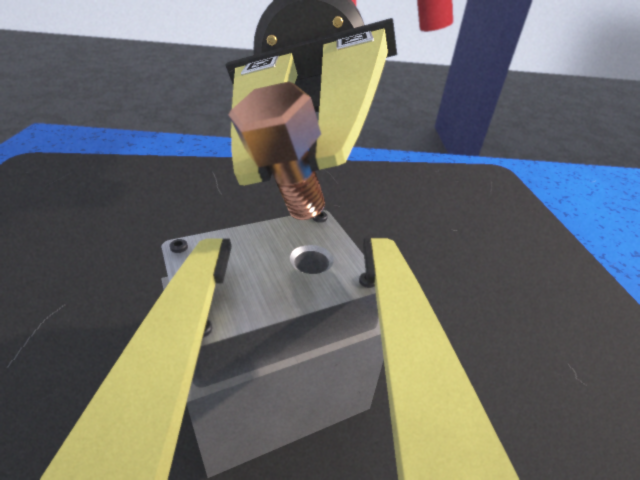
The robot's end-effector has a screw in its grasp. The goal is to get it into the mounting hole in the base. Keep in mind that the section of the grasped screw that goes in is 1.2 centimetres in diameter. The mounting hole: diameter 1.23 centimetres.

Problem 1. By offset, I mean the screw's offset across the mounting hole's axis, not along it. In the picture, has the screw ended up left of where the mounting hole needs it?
Yes
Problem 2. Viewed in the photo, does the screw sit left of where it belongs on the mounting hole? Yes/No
Yes
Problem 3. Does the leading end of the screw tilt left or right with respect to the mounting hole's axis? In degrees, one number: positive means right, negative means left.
18
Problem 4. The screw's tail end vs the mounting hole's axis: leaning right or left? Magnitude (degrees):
18° left
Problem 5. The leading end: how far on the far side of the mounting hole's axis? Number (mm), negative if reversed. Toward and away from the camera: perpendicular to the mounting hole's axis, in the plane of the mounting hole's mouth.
-1
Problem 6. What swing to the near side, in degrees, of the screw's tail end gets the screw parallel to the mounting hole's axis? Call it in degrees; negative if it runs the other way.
-11
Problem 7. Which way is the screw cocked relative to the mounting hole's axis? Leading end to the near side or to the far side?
Far side
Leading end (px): (307, 207)
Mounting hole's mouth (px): (311, 258)
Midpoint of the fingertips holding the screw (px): (288, 170)
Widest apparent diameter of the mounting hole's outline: 35 px
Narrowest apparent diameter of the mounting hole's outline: 23 px
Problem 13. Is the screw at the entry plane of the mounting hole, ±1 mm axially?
No
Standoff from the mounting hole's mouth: 22 mm
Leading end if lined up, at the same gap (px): (315, 206)
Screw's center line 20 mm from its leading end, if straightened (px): (310, 147)
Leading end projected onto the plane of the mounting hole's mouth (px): (304, 259)
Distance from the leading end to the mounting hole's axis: 3 mm
